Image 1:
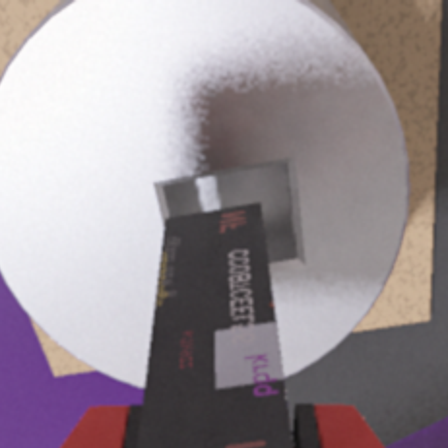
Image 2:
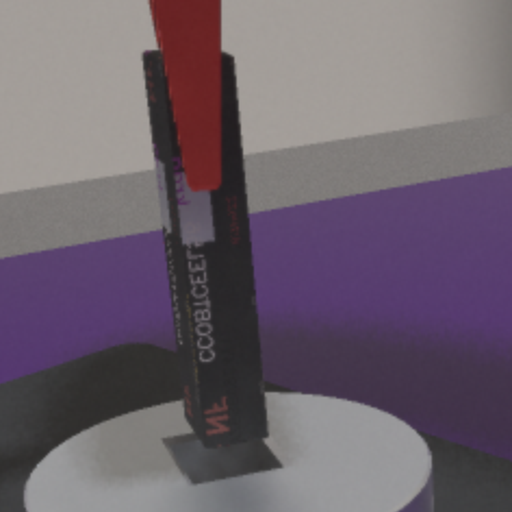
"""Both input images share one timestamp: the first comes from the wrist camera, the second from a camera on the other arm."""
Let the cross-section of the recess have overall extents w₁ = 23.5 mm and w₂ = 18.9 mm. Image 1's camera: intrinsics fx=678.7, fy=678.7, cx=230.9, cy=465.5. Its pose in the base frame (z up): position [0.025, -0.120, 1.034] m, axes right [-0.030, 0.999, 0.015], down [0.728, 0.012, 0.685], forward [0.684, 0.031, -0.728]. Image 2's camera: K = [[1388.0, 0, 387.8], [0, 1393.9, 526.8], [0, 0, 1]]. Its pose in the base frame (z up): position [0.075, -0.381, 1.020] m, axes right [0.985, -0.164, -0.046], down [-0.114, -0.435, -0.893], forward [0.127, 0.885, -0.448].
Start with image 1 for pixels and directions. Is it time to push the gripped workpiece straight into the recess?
No. Shift the gripped workpiece 2.7 mm right. Then slide it straight in.

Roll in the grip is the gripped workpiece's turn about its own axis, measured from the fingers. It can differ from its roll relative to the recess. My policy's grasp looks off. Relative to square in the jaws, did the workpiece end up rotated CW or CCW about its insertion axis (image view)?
CCW

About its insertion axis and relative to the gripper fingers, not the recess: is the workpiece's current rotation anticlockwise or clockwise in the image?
anticlockwise
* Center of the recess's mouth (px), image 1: [232, 226]
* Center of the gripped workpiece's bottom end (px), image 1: [218, 242]
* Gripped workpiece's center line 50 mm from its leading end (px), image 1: [221, 412]
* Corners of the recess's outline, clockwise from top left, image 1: [161, 188], [288, 165], [298, 262], [183, 280]
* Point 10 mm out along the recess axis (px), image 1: [233, 250]
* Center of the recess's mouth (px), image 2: [225, 451]
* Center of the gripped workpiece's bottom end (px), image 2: [226, 429]
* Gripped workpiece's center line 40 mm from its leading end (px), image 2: [205, 232]
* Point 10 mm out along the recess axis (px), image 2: [220, 406]
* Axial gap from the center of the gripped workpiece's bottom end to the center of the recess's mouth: 6.0 mm
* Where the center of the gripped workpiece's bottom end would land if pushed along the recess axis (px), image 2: [229, 456]
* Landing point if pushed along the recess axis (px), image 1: [218, 229]
